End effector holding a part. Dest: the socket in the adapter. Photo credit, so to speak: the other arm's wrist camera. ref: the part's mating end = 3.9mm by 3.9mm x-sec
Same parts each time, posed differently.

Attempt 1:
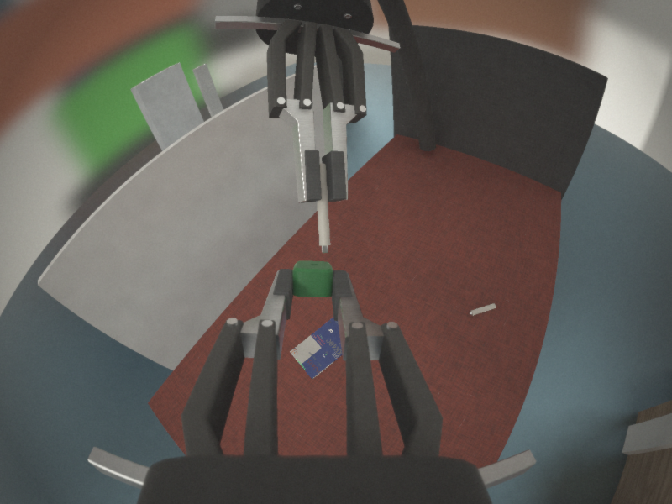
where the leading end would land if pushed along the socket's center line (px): (324, 265)
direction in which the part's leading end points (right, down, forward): [0.05, 0.99, 0.16]

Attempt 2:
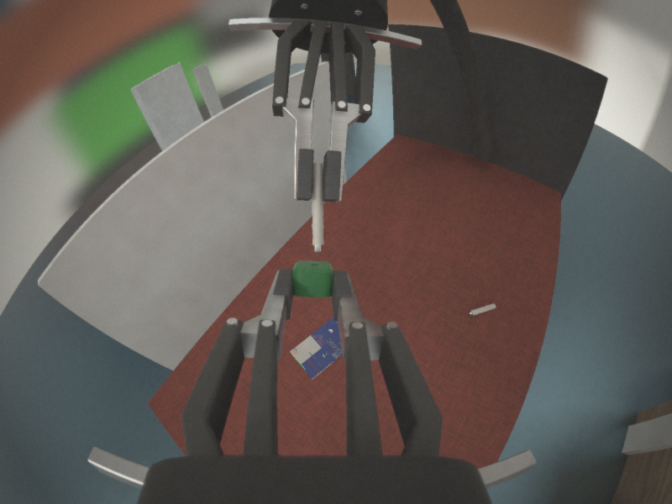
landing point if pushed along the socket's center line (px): (317, 265)
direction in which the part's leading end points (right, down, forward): [0.01, 0.99, 0.16]

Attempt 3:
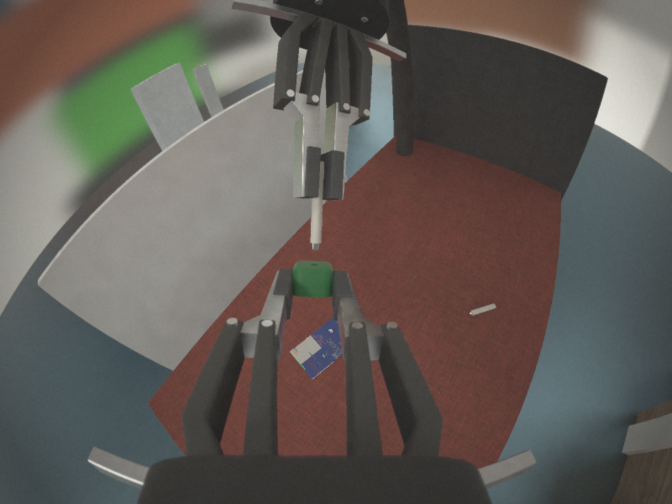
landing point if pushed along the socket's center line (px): (314, 264)
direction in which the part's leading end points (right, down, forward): [-0.04, 0.99, 0.16]

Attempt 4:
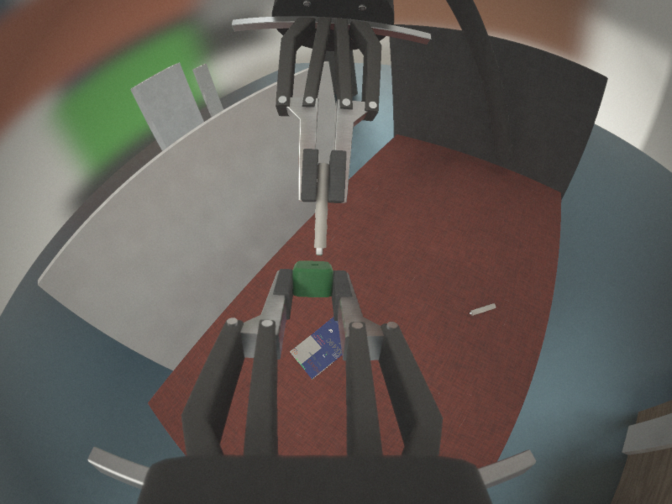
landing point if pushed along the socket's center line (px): (319, 266)
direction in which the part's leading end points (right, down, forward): [-0.05, 0.99, 0.16]

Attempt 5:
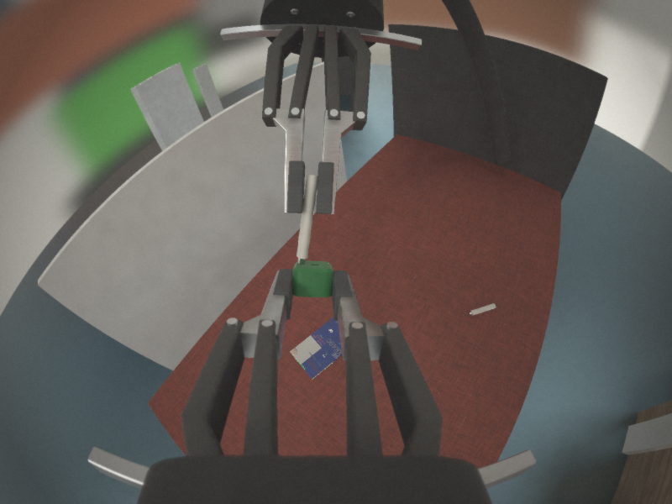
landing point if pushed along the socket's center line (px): (301, 264)
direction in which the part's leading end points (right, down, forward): [-0.15, 0.95, 0.29]

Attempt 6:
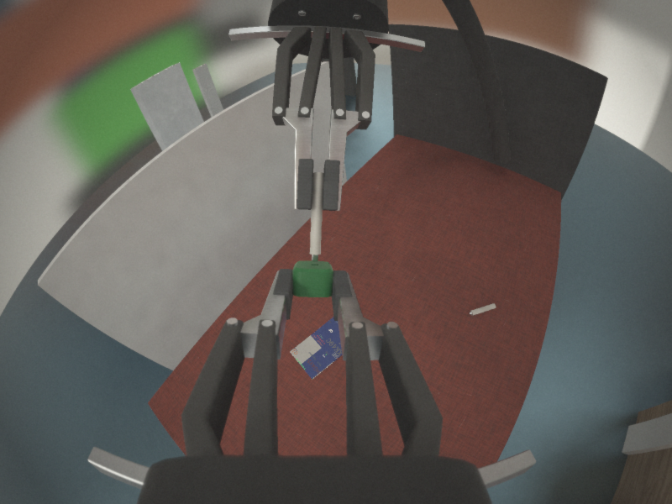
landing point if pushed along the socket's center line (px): (314, 264)
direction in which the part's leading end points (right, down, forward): [-0.05, 0.99, 0.16]

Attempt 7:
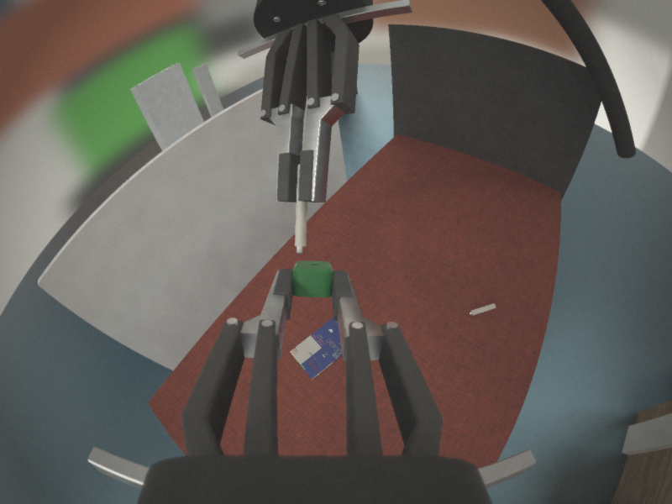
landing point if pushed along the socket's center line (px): (300, 264)
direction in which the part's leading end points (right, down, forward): [-0.04, 0.98, 0.17]

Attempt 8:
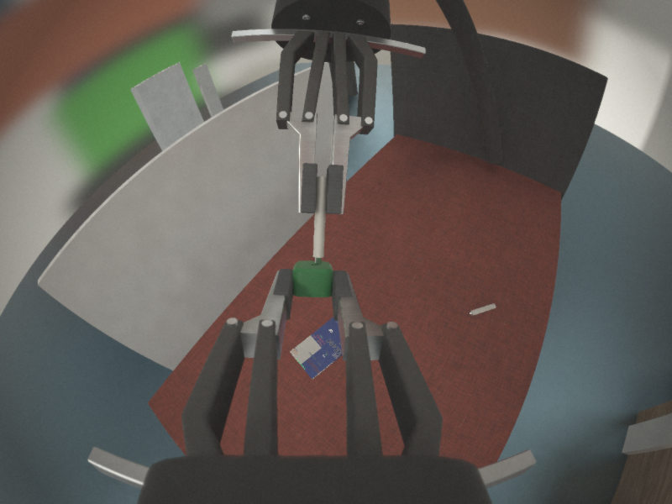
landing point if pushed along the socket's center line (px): (318, 264)
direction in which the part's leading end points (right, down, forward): [-0.05, 0.99, 0.16]
